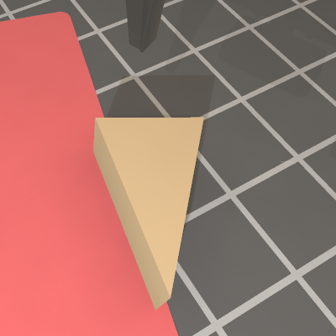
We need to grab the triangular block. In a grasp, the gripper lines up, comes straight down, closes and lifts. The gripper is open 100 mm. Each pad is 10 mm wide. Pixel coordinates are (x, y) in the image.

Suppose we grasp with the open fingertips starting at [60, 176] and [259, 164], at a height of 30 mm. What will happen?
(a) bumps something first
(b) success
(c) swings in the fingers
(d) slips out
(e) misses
b
